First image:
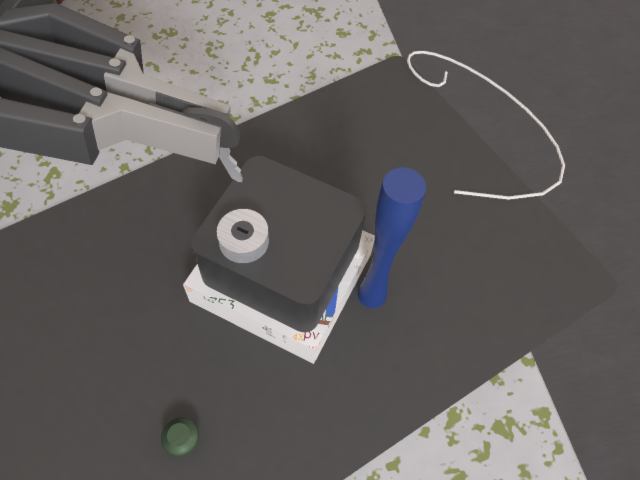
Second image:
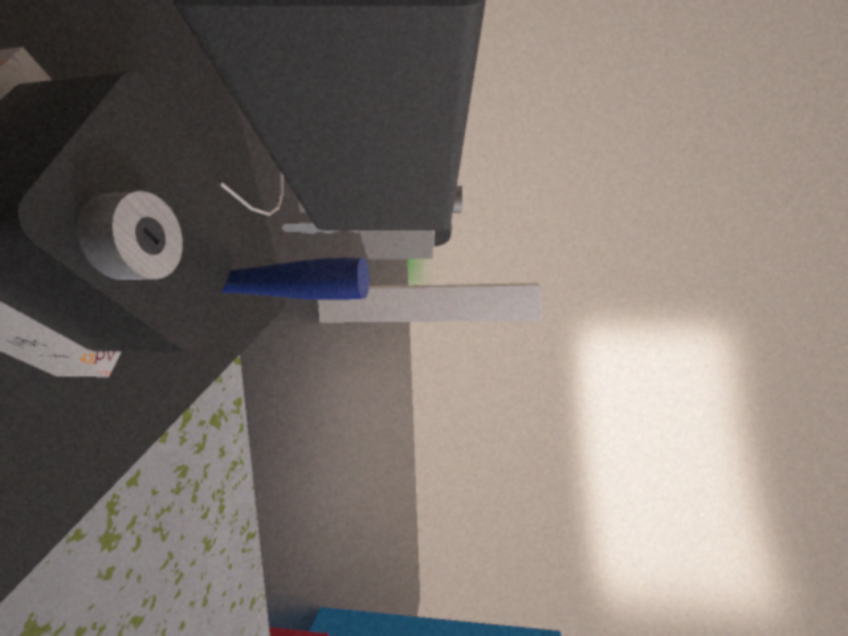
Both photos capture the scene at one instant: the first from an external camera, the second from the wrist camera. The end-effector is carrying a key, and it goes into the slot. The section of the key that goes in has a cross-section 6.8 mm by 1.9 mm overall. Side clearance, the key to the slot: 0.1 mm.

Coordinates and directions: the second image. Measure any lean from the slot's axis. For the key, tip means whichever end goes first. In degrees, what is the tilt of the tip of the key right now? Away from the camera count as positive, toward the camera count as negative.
+13°
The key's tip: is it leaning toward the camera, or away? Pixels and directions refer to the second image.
away
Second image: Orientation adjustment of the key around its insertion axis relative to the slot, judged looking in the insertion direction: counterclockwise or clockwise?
clockwise
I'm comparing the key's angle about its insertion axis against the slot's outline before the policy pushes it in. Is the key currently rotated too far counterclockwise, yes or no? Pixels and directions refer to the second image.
Yes.
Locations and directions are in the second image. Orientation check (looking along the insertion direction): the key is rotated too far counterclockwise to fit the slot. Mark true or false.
True
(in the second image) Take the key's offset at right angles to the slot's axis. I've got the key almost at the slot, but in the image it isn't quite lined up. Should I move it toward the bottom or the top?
bottom
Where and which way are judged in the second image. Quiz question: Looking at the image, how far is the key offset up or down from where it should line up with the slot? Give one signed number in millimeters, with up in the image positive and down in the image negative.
+1 mm
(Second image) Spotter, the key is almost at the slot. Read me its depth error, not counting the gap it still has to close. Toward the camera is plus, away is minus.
-3 mm
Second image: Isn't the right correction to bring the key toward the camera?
Yes
